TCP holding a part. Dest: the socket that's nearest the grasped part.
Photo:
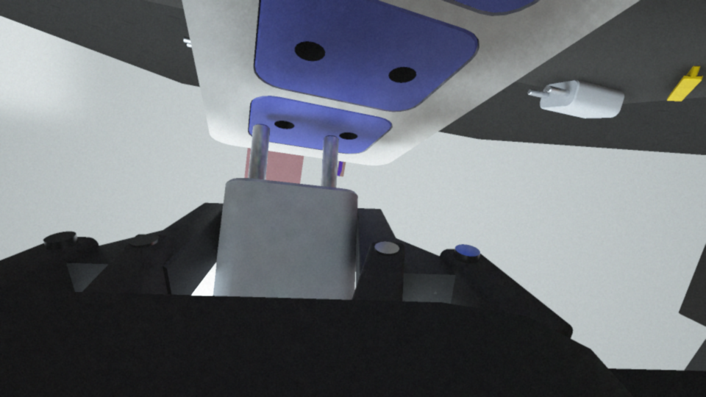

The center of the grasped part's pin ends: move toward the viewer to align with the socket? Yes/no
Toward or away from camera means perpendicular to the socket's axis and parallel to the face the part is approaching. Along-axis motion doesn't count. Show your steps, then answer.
Leading end at [297, 132], socket at [317, 130]
Gap along the axis ≈ 2.6 mm
Pushed straight in, it lands at [298, 123]
Its miss has a component of 5.6 px toward the viewer
Scale that way ≈ 1.46 px/mm
Offset = 5.6 / 1.46 = 3.8 mm
So: no

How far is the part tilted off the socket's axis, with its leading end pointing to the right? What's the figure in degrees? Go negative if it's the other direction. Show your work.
Leading end at [297, 132]
30 mm back along its center line: [289, 242]
If it were straight, that would be at [289, 241]
The difference has a component of 0.0 px to the left
At about 3.98 px/mm, that's 0.0 / 3.98 = 0.0 mm
Its rear end leans asin(0.0 / 30) = 0° that way
So: 0

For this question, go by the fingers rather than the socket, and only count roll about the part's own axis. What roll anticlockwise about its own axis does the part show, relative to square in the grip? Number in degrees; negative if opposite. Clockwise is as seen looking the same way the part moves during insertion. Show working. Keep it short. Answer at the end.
Across its leading end, its midline runs from [253, 125] to [338, 138]
Square in the fingers, that would run from [255, 130] to [339, 133]
So it's rolled about 17° clockwise
So: -17

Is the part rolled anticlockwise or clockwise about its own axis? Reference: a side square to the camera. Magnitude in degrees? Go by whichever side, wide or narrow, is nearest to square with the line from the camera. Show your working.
Across its leading end, its midline runs from [253, 125] to [338, 138]
Square to the camera, that would run from [253, 127] to [339, 136]
So it's rolled about 7° clockwise
So: 7° clockwise

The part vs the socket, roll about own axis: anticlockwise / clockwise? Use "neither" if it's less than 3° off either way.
neither
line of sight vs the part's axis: 68°
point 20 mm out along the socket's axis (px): [313, 198]
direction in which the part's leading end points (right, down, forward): [0.04, -0.98, 0.19]
